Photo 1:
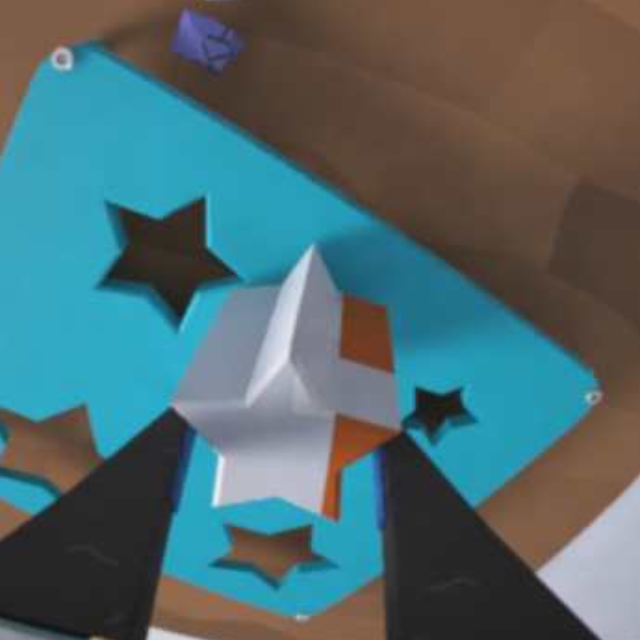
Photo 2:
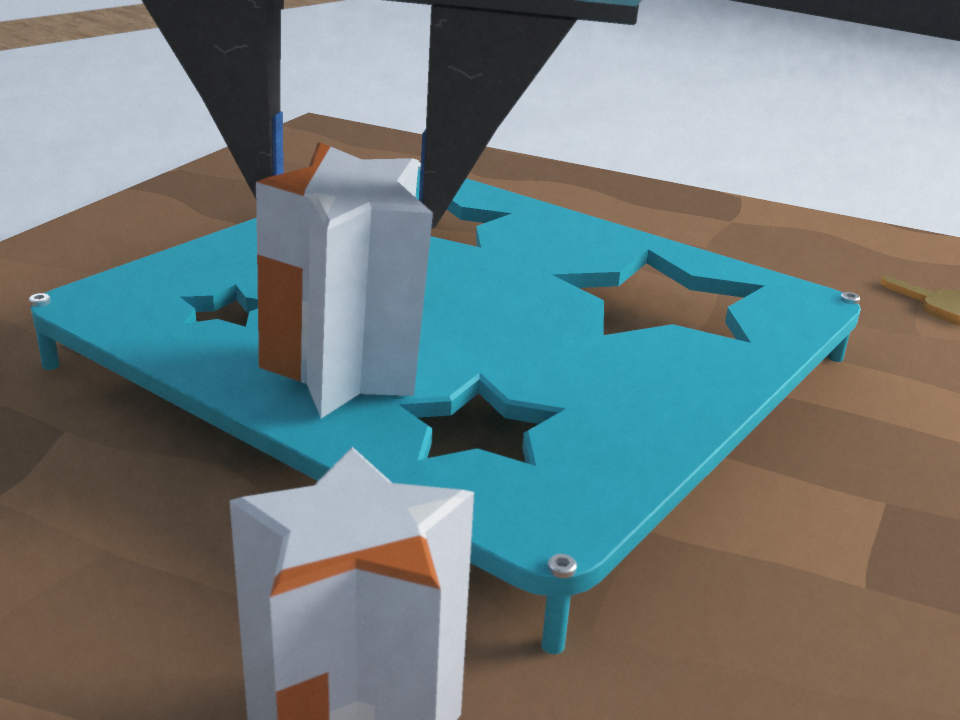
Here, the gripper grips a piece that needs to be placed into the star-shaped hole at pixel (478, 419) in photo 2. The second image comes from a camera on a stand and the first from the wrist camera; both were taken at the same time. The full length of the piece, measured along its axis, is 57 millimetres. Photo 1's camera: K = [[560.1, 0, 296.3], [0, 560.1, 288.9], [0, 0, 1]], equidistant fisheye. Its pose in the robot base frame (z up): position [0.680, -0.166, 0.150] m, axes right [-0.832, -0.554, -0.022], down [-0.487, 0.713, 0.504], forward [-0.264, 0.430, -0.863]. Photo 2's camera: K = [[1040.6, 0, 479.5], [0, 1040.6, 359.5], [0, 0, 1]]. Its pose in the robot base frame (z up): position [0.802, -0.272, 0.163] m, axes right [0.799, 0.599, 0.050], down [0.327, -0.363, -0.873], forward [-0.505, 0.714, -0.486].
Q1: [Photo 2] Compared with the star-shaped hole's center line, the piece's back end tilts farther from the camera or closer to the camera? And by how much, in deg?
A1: 9° closer

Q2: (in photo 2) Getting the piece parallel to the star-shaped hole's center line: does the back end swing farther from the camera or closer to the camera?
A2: Farther

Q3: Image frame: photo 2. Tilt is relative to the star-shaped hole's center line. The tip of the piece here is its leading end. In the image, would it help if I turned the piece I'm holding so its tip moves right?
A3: Yes

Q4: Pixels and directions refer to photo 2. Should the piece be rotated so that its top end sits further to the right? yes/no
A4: no

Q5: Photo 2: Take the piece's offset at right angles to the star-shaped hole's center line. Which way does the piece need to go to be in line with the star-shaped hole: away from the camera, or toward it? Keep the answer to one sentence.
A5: It needs to go toward the camera.

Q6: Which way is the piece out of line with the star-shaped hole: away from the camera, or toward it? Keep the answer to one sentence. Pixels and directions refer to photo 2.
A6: It is out of line away from the camera.
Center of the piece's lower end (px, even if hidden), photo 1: (306, 319)
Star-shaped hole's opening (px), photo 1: (165, 262)
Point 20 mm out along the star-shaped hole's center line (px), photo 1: (146, 302)
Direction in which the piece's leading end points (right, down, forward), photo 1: [0.10, -0.37, 0.92]
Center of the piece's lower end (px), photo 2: (342, 369)
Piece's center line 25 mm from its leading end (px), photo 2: (345, 292)
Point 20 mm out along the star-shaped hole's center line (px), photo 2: (482, 350)
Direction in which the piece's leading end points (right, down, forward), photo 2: [-0.12, 0.79, 0.61]
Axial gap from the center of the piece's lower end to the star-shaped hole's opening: 0.29 cm
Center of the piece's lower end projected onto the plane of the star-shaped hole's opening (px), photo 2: (342, 378)
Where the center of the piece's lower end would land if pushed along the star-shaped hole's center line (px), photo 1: (306, 313)

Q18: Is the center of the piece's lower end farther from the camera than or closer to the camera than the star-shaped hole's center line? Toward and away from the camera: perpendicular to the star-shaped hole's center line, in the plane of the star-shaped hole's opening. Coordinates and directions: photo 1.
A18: Farther

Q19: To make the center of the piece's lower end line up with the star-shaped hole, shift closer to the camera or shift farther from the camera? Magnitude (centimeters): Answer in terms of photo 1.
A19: 0.57 cm closer
